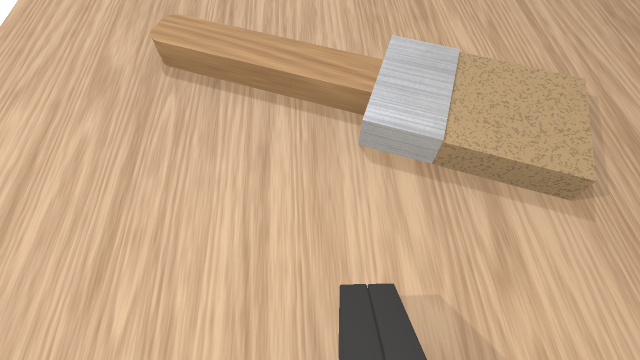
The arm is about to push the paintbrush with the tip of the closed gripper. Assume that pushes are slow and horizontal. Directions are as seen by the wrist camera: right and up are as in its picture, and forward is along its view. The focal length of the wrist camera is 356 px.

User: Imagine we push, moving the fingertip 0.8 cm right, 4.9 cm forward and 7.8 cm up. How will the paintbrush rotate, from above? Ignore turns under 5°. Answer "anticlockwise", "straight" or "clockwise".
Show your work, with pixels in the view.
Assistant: The push goes from [365, 317] to [368, 64].
In the view, it goes mostly up.
The center of mass is at [389, 90]. Projected to the push's height, it's at [390, 86].
The push's line passes left of the center of mass.
Pushing up, left of the center of mass, turns it clockwise.
Answer: clockwise
